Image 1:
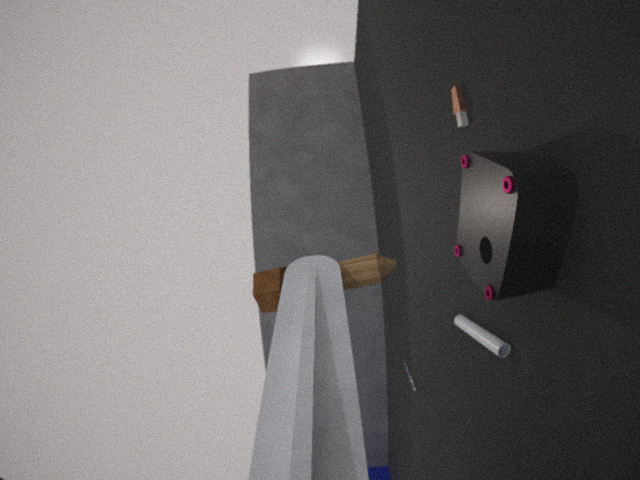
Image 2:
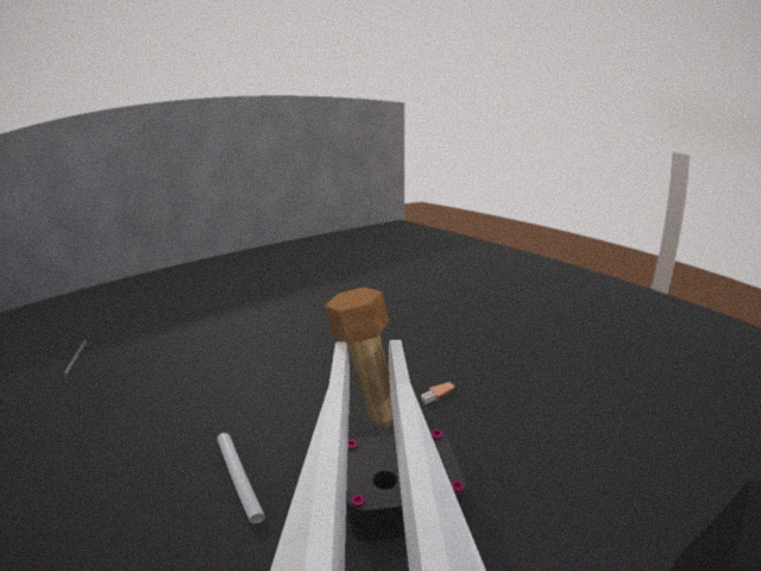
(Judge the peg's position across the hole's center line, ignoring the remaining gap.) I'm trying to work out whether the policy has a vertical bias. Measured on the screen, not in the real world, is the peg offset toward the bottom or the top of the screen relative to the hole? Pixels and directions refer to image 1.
Bottom
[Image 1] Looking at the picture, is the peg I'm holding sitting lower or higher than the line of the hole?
lower
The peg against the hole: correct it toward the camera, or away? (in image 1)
away
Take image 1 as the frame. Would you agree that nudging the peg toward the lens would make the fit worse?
Yes
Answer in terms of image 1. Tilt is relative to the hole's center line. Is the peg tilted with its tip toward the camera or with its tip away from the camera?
It's tilted 9° with its tip toward the camera.
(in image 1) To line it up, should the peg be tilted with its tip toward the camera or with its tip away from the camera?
Tilt it 9° with its tip away from the camera.
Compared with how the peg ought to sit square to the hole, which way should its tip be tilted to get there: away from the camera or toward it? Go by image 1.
Away from the camera
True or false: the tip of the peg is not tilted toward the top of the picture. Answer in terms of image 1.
False
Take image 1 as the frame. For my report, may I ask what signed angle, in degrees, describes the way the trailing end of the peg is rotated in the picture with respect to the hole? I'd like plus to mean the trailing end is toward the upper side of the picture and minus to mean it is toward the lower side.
-7°
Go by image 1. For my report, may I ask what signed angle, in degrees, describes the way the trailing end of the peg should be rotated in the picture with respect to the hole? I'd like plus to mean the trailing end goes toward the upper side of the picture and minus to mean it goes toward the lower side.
+7°
